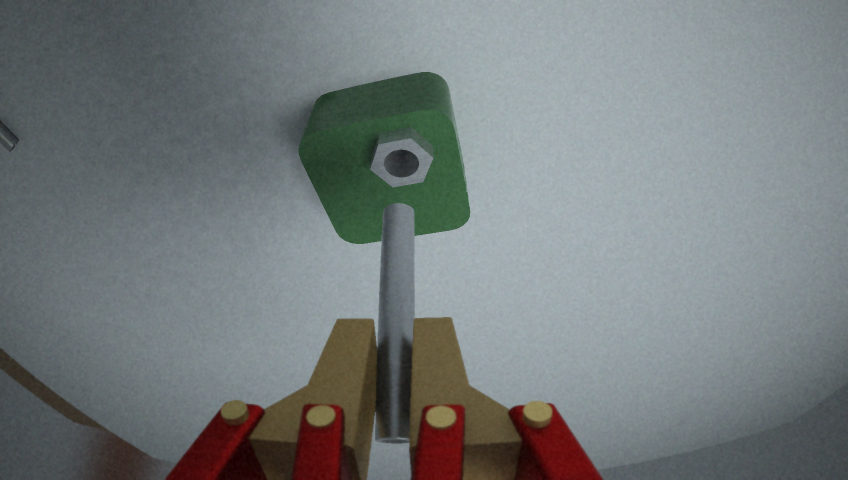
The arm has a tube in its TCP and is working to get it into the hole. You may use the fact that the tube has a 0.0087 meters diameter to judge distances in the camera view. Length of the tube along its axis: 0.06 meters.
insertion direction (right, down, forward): [-0.02, -0.74, 0.68]
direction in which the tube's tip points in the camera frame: [-0.01, -0.83, 0.56]
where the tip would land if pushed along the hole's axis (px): (401, 153)

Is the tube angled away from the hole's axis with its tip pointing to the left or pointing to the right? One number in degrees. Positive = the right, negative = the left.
-0.5
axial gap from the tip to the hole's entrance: 27.7 mm
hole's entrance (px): (401, 163)
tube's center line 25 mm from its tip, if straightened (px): (396, 286)

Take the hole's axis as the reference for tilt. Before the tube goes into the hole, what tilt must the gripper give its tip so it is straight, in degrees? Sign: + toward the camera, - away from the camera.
-8.7°

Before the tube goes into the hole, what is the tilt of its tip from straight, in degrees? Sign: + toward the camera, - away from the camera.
+8.7°
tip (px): (398, 213)
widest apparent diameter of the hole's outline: 35 px
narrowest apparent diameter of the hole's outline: 28 px

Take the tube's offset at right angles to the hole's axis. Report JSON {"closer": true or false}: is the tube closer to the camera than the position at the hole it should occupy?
{"closer": true}

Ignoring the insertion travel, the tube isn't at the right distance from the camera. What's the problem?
It's too close to the camera.
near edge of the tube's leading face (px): (399, 203)
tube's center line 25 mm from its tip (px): (396, 295)
